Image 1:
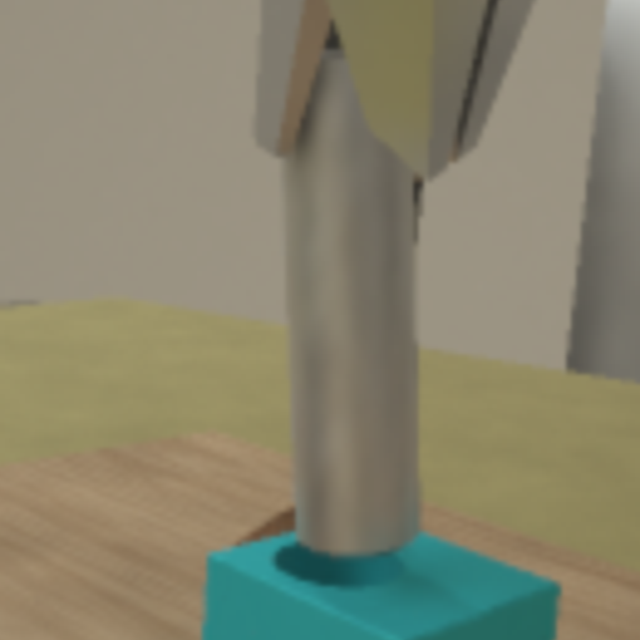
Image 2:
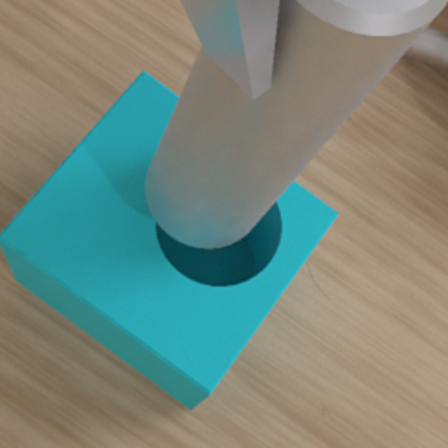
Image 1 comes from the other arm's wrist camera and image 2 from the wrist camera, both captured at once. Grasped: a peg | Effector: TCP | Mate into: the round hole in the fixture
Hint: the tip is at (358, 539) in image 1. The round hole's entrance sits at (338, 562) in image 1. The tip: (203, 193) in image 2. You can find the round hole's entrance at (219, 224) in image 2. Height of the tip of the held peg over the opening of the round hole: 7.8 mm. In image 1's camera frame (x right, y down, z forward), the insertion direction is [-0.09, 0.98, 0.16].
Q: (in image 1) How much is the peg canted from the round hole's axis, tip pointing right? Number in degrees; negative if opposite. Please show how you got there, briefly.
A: Tip at (358, 539)
50 mm back along its center line: (351, 317)
If it were straight, that would be at (377, 317)
The difference has a component of 25.4 px left
At about 4.66 px/mm, that's 25.4 / 4.66 = 5.5 mm
Its tail end leans asin(5.5 / 50) = 6° that way, so its tip points right
Answer: 6
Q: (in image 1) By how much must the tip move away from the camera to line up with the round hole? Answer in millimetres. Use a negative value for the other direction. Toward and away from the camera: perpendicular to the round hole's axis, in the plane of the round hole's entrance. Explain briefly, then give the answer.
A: Image 1: tip at (358, 539), round hole at (338, 562)
Image 2: tip at (203, 193), round hole at (219, 224)
Let g be the gap along the axis, d the offset away from image 1's camera, and s the offset to the right in image 1
s ≈ 3.9 mm
In image 1 it looks 5.3 mm out along the axis: 0.94 g + 0.35 d = 5.3
In image 2 it looks 5.1 mm out along the axis: 0.28 g - 0.83 d - 0.48 s = 5.1
Solving: g = 7.8 mm, d = -5.8 mm
Answer: 5.8
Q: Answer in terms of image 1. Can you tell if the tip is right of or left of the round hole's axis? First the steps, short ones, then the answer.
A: Tip at (358, 539), round hole at (338, 562)
Gap along the axis ≈ 7.8 mm
Pushed straight in, it lands at (355, 572)
Its miss has a component of 17.3 px right
Scale that way ≈ 4.42 px/mm
Offset = 17.3 / 4.42 = 3.9 mm
Answer: right
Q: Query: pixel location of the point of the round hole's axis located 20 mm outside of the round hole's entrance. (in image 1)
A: (346, 477)
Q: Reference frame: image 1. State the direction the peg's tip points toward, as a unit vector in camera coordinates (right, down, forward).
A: [0.02, 0.98, 0.19]
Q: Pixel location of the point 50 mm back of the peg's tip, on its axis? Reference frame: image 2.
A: (259, 105)
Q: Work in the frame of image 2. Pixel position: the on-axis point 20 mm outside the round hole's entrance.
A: (230, 200)
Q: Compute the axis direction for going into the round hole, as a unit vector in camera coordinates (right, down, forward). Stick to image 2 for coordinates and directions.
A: [-0.19, 0.30, 0.93]
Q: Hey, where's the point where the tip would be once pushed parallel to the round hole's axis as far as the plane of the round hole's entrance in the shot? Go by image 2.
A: (200, 202)
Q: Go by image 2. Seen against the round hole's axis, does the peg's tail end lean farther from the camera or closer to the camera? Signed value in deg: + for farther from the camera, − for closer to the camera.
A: 4
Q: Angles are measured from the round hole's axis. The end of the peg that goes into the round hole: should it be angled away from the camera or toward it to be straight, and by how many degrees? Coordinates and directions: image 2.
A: Away from the camera, 4°
